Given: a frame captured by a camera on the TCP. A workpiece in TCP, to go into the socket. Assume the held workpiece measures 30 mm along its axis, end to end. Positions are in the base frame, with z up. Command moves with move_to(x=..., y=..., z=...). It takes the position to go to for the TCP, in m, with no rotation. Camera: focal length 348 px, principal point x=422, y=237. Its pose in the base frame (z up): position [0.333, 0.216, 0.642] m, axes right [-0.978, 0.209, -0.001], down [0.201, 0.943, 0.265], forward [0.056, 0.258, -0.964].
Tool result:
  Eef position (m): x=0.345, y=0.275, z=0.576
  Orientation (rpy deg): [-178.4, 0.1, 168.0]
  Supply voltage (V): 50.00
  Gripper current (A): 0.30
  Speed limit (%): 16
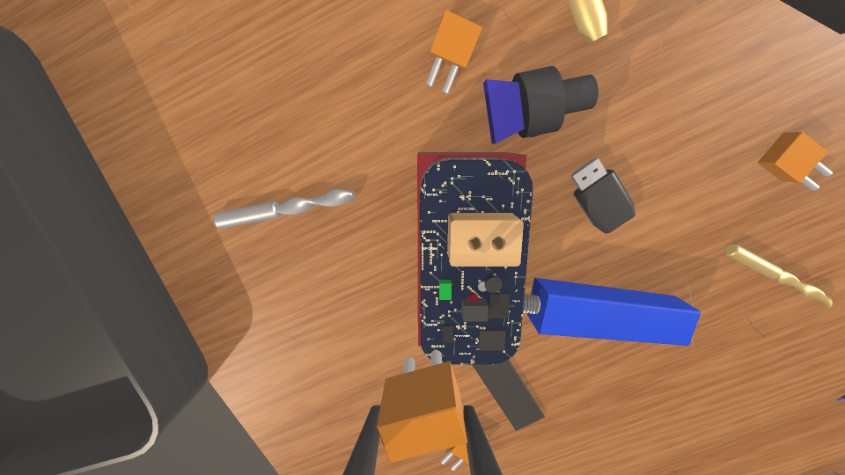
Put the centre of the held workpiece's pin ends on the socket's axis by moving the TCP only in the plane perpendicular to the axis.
move_to(x=0.318, y=0.253, z=0.576)

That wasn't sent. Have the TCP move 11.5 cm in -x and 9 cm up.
move_to(x=0.230, y=0.275, z=0.666)

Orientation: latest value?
[-178.4, 0.1, 168.0]
